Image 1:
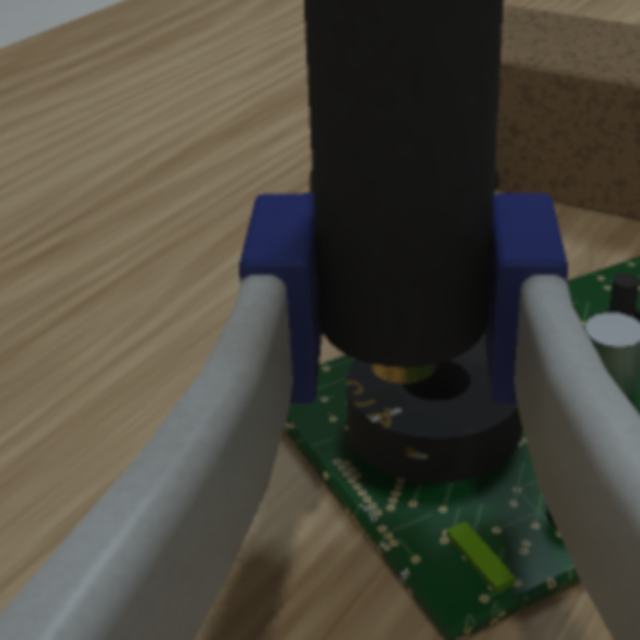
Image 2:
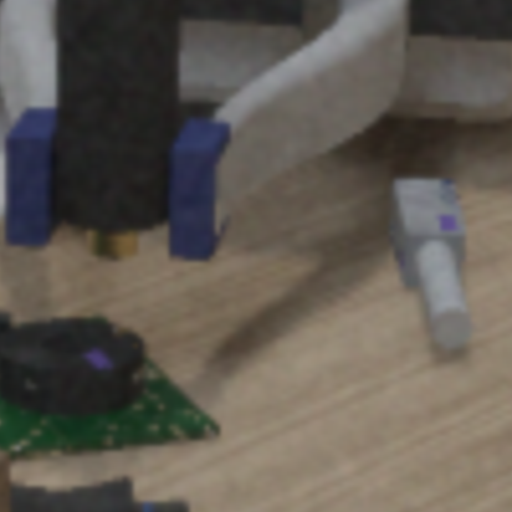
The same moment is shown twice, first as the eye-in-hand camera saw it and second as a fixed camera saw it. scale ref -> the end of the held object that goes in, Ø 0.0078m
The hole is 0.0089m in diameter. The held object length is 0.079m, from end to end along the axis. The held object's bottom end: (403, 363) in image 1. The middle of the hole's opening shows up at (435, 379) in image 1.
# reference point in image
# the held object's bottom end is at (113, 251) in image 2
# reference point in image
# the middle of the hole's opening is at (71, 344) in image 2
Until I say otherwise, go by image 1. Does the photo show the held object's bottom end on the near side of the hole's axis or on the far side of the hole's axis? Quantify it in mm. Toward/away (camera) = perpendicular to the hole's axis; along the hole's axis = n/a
near side, 11.7 mm
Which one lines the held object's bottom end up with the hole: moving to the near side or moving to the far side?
far side
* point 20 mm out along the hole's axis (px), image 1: (438, 241)
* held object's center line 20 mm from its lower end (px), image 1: (403, 204)
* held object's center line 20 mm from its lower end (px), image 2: (116, 123)
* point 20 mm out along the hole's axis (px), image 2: (73, 216)
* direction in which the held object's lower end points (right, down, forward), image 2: [-0.02, 0.87, 0.49]
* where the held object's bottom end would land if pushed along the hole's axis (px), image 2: (111, 320)
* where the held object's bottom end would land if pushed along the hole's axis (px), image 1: (403, 438)
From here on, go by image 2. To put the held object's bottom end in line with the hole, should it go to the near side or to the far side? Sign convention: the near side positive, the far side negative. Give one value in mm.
10.7
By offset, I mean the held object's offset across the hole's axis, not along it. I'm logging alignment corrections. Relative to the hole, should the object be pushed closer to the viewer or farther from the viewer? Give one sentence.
It should be pushed closer to the viewer.
